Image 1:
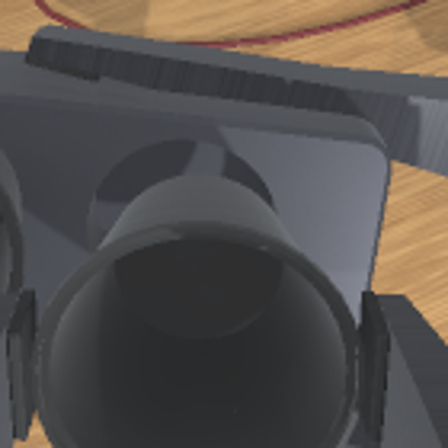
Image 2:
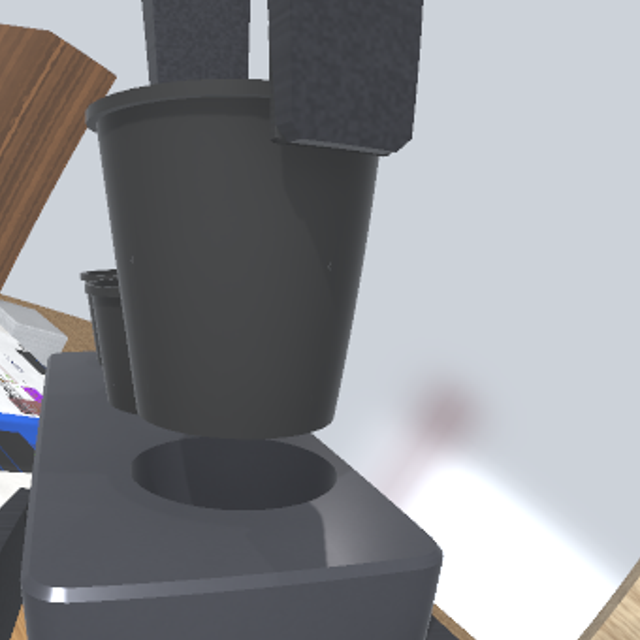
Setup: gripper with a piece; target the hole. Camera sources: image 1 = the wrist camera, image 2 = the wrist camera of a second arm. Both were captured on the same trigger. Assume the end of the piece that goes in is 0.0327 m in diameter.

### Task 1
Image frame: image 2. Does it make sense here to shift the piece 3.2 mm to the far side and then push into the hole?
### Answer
Yes. It's already straight, so go ahead.
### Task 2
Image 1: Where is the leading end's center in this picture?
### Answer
(198, 260)
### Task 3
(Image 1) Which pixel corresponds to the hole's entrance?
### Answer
(183, 232)
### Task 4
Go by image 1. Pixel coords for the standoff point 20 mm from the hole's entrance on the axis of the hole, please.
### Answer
(181, 271)
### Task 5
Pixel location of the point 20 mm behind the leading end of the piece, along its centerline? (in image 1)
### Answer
(198, 304)
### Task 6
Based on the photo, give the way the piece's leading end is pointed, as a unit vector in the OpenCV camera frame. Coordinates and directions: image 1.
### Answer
[0.01, -0.32, 0.95]
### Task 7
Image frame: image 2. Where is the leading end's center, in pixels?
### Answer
(235, 408)
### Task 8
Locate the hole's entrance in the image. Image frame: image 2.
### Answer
(233, 467)
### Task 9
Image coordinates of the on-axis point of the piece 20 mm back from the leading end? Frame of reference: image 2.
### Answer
(238, 288)
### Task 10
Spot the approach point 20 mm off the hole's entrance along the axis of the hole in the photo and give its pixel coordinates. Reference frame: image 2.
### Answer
(237, 355)
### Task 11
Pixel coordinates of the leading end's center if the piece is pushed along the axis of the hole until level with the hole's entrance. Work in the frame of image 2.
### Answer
(233, 474)
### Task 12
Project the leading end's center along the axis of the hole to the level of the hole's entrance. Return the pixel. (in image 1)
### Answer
(198, 238)
